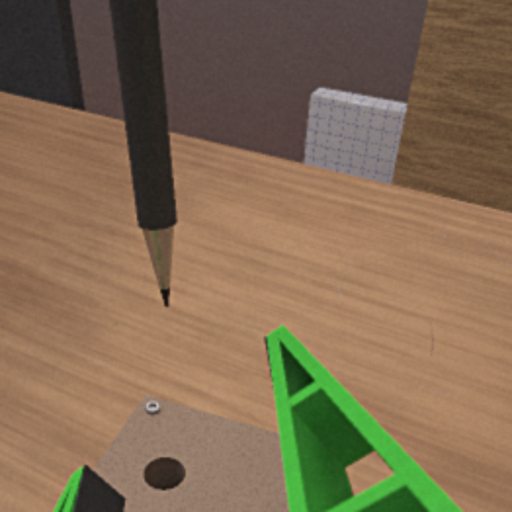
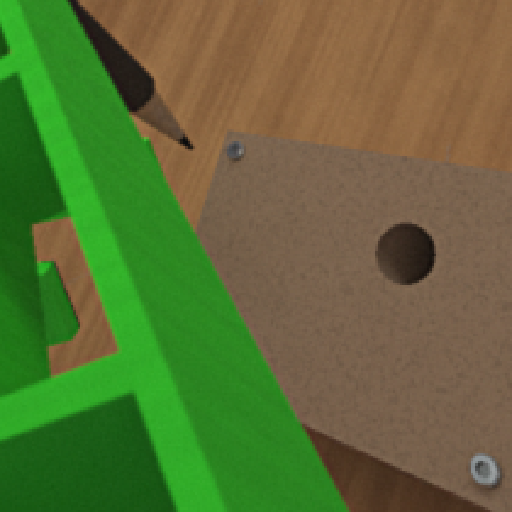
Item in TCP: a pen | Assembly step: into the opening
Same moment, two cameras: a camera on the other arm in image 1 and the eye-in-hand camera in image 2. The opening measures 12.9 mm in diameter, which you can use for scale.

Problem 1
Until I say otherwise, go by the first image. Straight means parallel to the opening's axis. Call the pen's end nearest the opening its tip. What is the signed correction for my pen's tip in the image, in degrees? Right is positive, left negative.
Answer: -2°
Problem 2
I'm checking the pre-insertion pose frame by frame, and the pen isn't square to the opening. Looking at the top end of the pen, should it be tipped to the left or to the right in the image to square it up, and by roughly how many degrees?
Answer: To the right, about 2°
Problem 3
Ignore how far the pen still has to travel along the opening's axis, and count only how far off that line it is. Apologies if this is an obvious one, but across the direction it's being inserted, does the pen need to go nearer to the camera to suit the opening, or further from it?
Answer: further
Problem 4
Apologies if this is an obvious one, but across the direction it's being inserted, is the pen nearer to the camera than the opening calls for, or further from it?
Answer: nearer
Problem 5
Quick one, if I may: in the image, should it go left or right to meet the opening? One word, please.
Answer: left
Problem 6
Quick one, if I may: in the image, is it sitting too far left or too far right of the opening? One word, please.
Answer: right
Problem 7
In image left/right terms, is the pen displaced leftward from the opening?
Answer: No
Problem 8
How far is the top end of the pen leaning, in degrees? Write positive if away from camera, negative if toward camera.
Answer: +10°
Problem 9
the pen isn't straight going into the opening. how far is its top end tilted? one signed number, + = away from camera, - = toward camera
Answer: +10°
